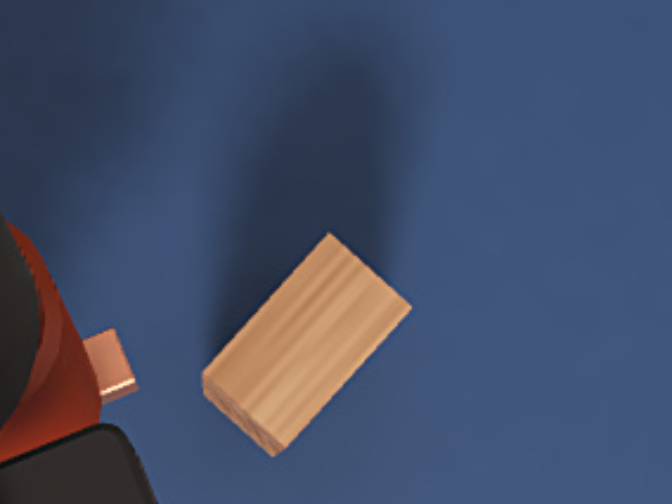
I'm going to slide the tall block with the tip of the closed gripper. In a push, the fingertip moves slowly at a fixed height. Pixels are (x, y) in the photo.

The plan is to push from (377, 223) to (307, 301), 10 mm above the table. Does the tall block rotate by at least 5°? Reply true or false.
true
